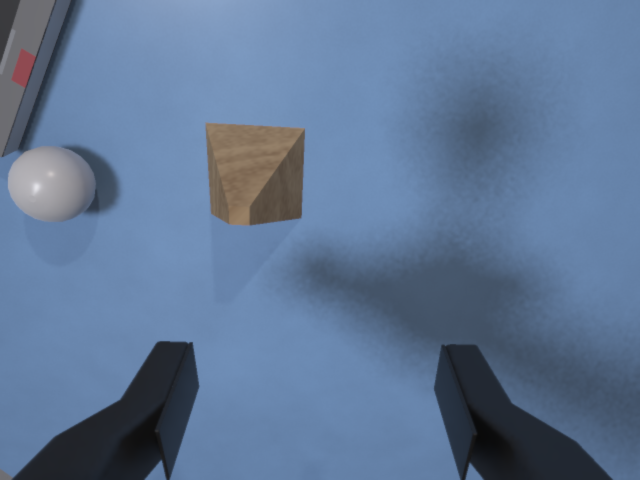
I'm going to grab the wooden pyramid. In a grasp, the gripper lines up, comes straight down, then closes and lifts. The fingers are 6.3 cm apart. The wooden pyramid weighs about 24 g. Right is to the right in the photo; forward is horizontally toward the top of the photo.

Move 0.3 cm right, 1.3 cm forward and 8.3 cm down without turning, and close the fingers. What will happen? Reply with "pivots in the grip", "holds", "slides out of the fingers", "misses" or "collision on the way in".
collision on the way in

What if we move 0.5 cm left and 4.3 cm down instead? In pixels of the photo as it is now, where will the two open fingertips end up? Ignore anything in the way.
[213, 276] and [395, 278]

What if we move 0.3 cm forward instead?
[194, 354] and [438, 357]

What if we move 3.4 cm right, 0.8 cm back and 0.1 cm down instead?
[326, 384] and [557, 386]

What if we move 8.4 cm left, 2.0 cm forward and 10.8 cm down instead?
[63, 162] and [202, 164]
